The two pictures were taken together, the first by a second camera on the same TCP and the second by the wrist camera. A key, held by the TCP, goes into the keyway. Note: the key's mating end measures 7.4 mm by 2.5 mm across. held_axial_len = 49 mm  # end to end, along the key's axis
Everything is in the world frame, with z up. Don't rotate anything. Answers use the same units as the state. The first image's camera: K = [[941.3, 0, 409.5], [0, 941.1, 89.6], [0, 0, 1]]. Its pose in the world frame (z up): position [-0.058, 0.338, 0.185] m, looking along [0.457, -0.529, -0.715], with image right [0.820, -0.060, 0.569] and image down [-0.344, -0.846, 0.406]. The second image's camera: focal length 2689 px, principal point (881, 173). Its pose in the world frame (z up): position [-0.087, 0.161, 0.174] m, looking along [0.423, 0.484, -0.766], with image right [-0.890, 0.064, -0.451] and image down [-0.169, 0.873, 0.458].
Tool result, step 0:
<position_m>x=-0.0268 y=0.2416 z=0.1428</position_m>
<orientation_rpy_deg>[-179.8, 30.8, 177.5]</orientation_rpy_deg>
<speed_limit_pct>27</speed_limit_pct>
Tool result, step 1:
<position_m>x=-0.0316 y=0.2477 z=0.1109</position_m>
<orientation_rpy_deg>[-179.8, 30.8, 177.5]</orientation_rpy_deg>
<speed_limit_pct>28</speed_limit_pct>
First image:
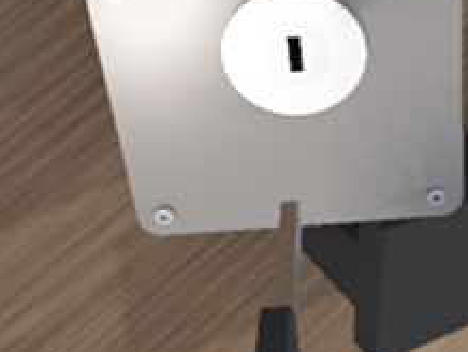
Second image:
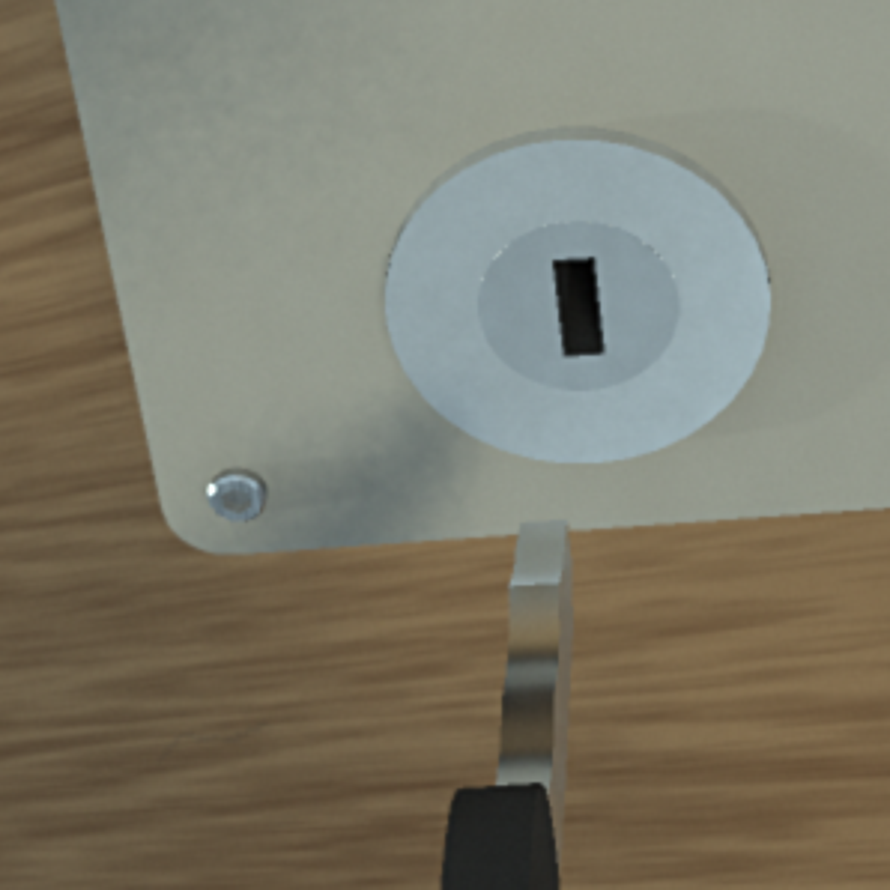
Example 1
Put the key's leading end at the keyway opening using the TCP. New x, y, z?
x=-0.0134 y=0.2548 z=0.0806

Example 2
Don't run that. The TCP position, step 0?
x=-0.0268 y=0.2416 z=0.1428

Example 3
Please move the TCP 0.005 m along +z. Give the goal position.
x=-0.0316 y=0.2477 z=0.1159
